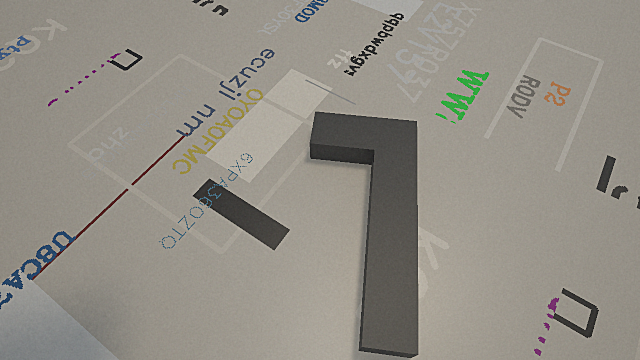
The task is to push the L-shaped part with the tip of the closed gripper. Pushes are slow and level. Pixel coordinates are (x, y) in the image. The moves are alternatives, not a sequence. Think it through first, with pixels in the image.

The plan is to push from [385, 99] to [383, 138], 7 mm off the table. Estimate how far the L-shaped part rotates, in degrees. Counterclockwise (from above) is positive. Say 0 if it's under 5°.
Center of mass: [379, 200]
The line of the push goes through the center of mass.
That leaves almost no lever to turn it.
Answer: 0

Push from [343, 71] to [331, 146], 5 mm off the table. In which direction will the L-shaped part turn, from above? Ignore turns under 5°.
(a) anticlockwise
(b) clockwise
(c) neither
Center of mass: [379, 200]
Looking along the push, its line passes 26 mm right of the center of mass.
Pushing on the right turns it counterclockwise.
Answer: a

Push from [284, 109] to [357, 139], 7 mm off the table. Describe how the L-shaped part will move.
Center of mass: [379, 200]
Looking along the push, its line passes 26 mm left of the center of mass.
Pushing on the left turns it clockwise.
Answer: It slides, and turns clockwise by about 15° (seen from above).

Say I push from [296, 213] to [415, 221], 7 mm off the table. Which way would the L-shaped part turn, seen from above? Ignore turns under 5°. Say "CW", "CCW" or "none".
Center of mass: [379, 200]
Looking along the push, its line passes 9 mm right of the center of mass.
Pushing on the right turns it counterclockwise.
Answer: CCW

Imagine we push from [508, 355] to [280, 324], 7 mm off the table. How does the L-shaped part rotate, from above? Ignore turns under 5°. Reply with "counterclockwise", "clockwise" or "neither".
Center of mass: [379, 200]
Looking along the push, its line passes 59 mm left of the center of mass.
Pushing on the left turns it clockwise.
Answer: clockwise
